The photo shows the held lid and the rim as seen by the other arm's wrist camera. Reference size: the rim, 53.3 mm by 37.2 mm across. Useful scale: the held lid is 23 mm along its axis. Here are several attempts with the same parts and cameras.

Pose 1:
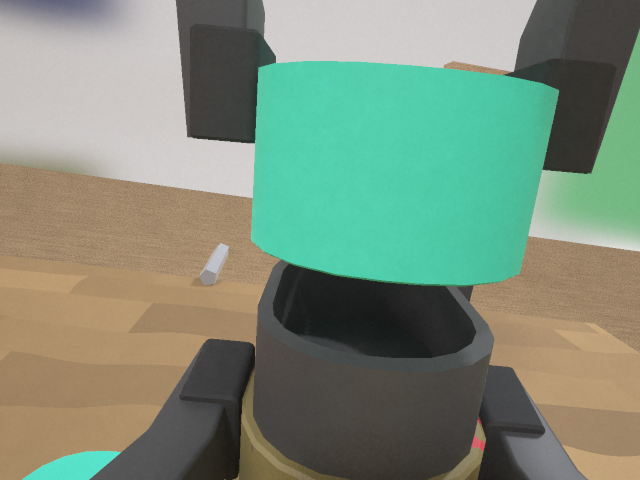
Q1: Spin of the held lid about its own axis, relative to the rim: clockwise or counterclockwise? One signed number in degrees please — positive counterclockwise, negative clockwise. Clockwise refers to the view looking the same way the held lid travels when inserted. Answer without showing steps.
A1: 0
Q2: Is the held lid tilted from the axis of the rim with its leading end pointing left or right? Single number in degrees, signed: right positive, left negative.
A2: 0
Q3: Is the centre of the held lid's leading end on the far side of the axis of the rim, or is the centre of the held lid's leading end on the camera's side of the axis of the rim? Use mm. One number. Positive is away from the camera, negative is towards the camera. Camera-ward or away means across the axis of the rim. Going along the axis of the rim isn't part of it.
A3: 0.0
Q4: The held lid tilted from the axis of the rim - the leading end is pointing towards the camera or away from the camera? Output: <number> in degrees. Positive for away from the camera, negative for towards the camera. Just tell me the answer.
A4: 0
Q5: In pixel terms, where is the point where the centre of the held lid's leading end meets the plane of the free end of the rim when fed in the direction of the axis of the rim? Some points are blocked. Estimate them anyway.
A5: (367, 292)
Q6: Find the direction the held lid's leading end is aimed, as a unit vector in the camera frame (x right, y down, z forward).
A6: [-0.09, 0.96, 0.26]

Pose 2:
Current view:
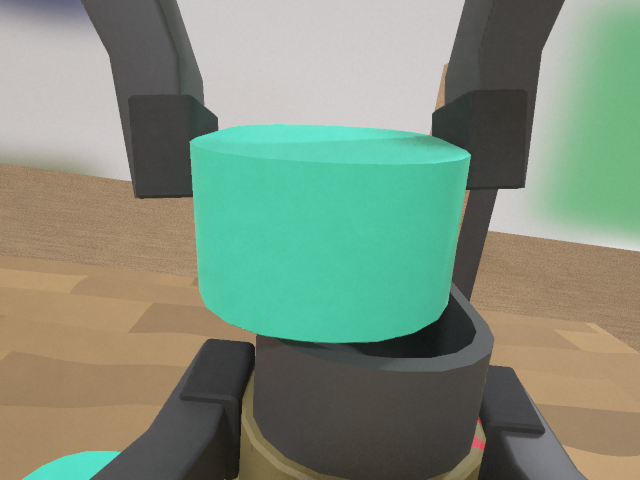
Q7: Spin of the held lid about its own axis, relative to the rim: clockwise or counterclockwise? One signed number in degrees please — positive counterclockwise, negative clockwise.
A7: -1
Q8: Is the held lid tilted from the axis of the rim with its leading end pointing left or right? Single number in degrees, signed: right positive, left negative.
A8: 2
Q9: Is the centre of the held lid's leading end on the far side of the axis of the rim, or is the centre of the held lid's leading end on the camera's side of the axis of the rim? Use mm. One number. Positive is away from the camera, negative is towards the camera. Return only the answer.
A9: 3.2
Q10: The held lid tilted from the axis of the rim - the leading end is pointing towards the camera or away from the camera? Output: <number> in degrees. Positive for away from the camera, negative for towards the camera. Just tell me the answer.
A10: 5
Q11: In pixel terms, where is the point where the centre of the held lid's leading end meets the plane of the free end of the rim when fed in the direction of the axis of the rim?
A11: (324, 281)
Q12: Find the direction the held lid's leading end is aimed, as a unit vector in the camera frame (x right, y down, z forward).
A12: [-0.04, 0.94, 0.34]

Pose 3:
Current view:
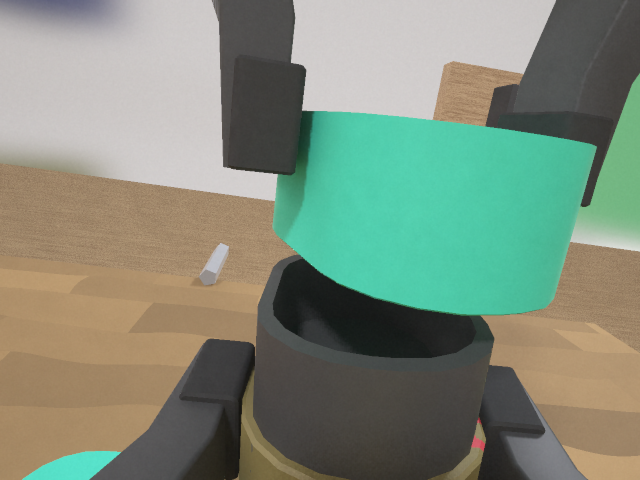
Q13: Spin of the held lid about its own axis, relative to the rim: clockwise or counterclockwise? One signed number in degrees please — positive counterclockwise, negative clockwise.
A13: 24
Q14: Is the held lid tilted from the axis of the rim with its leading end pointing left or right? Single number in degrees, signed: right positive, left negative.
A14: -2
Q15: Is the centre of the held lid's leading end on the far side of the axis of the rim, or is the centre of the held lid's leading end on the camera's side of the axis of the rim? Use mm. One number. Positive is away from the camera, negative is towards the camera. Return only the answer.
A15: 4.8
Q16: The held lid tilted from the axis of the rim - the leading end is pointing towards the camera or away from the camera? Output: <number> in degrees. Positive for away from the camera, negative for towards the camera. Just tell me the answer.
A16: 0
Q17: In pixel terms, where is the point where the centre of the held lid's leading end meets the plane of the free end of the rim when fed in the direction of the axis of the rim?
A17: (389, 286)
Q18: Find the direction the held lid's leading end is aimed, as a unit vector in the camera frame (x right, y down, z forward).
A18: [-0.13, 0.96, 0.25]

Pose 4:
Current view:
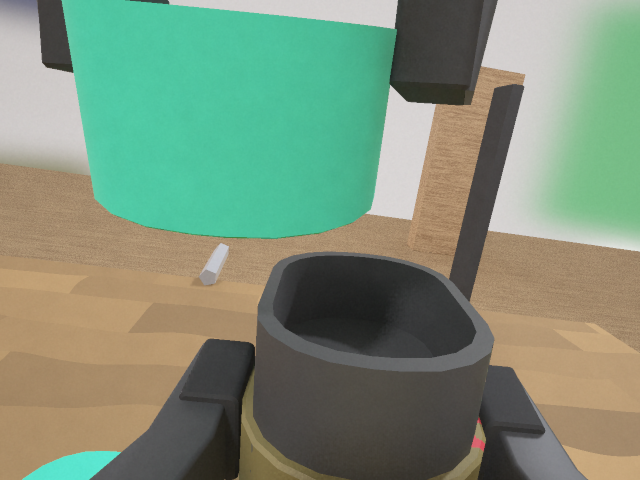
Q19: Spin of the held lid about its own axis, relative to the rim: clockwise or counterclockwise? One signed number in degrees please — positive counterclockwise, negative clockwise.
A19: 0
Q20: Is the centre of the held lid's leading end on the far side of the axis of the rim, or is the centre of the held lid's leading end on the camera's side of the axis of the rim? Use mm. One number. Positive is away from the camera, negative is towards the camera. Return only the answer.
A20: 1.4
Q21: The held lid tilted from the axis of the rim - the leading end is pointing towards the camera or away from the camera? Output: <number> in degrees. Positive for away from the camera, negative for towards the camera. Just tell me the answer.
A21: 12
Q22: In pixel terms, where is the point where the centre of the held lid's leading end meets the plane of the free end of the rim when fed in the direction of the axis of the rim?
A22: (248, 280)
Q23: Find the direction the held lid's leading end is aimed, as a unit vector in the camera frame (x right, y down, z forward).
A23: [-0.09, 0.89, 0.45]

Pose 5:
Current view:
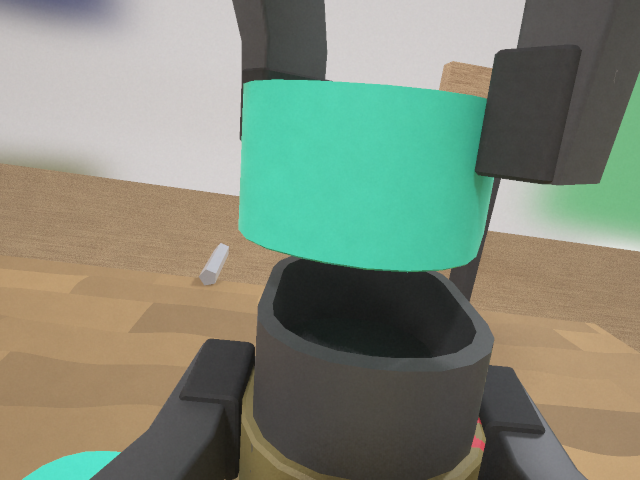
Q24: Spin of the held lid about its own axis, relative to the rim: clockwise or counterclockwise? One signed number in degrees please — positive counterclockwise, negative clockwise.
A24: -23
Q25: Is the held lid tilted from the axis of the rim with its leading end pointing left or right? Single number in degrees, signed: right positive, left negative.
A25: 0
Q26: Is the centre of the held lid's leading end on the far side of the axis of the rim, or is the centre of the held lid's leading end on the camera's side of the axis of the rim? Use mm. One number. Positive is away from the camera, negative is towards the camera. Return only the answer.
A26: 7.6
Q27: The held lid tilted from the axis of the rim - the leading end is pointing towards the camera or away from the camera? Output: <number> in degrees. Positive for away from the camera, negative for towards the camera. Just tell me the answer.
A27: 0
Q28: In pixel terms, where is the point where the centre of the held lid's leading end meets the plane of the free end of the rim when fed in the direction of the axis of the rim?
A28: (365, 278)
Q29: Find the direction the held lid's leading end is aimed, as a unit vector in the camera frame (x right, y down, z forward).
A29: [-0.09, 0.96, 0.26]

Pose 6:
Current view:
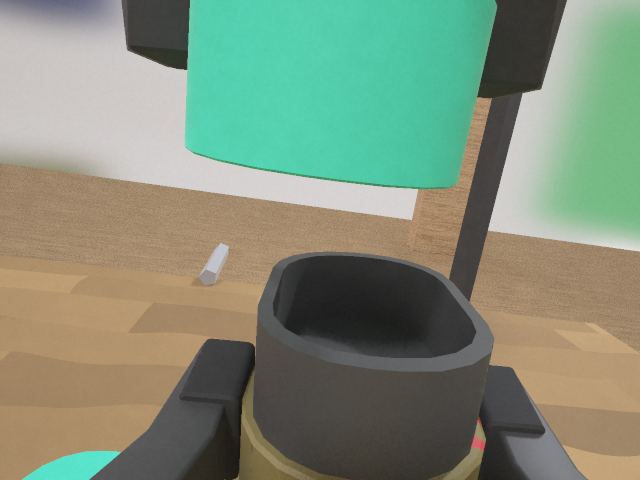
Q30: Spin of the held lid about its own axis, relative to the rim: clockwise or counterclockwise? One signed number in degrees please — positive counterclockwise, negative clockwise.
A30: 0
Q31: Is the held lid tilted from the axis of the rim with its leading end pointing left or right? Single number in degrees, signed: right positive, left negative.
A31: -3
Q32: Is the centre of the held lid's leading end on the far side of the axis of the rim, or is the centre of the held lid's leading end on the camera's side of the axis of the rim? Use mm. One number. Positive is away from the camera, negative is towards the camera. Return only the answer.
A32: 2.0
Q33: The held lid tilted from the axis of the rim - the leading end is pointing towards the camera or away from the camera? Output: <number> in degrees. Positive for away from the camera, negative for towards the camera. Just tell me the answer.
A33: 2
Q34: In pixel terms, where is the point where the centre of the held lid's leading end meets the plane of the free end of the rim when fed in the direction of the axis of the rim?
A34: (312, 282)
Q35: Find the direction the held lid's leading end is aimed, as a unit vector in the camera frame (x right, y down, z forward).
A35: [-0.14, 0.95, 0.29]

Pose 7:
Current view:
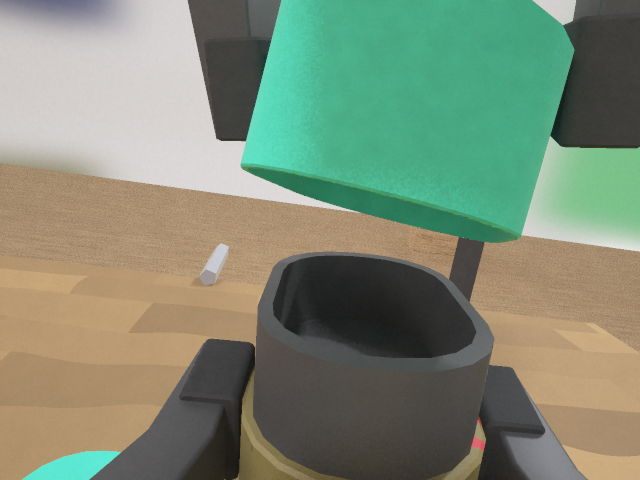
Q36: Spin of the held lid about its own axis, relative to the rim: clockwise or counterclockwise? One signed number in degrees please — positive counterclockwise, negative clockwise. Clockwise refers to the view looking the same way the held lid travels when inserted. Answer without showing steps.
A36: -18
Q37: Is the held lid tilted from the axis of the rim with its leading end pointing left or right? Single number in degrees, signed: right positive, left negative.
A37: -8
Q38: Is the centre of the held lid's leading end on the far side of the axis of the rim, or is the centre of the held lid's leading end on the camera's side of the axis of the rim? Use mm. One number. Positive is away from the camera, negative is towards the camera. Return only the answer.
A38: -2.7
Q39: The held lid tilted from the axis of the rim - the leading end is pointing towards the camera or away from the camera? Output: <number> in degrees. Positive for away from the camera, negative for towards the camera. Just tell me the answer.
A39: -13
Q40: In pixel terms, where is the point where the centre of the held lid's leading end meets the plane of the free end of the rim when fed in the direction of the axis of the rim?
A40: (372, 298)
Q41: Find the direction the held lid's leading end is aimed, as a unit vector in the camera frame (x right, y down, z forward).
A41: [-0.26, 0.97, 0.05]
